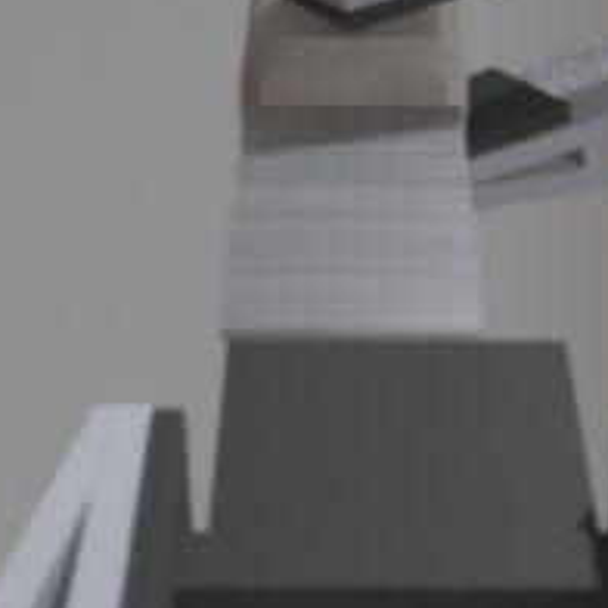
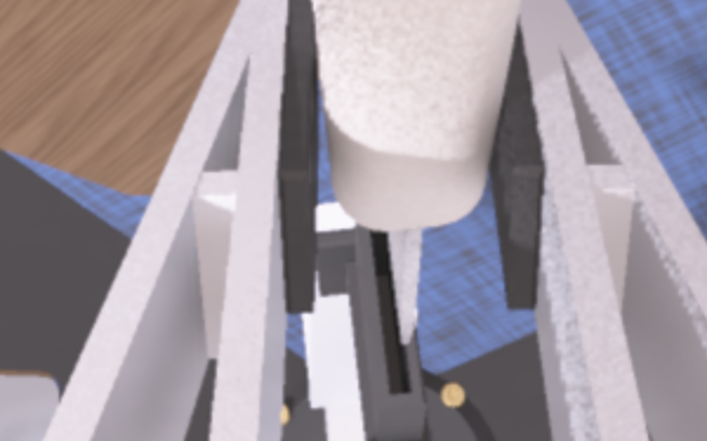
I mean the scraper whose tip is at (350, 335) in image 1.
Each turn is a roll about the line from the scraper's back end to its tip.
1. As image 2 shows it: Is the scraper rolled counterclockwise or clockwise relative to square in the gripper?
counterclockwise
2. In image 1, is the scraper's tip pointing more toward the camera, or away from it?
toward
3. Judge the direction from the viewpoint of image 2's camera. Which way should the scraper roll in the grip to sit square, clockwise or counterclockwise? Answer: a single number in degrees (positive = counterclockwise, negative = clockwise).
-5.6
